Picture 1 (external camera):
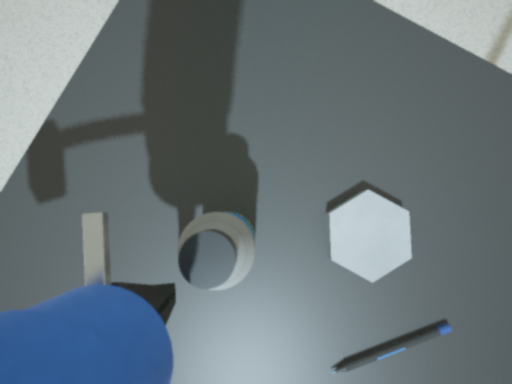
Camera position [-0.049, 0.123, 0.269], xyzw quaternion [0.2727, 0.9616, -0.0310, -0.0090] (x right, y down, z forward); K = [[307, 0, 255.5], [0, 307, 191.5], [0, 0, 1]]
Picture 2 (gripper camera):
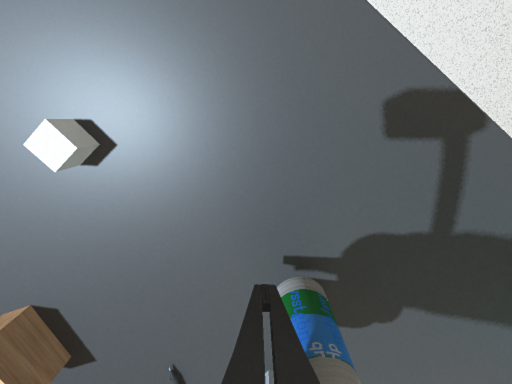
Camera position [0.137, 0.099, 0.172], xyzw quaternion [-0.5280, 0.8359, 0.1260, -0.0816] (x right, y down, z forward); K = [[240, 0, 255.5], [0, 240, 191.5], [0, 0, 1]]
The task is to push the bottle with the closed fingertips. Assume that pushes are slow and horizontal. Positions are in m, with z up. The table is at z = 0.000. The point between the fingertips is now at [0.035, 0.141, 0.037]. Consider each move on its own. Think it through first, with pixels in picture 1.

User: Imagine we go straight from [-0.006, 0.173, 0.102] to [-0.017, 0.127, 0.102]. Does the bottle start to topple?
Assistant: Center of mass: [221, 245]
Path: [235, 334] to [209, 249]
The push is 0.102 m up, and the edge of the base is 0.023 m past the center of mass.
Tipping takes table friction over about 0.2, and most tables have more.
Answer: Yes

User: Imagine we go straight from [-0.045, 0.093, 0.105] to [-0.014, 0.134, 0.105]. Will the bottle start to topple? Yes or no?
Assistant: Center of mass: [221, 245]
Path: [220, 168] to [210, 264]
The push is 0.105 m up, and the edge of the base is 0.023 m past the center of mass.
Tipping takes table friction over about 0.2, and most tables have more.
Answer: Yes
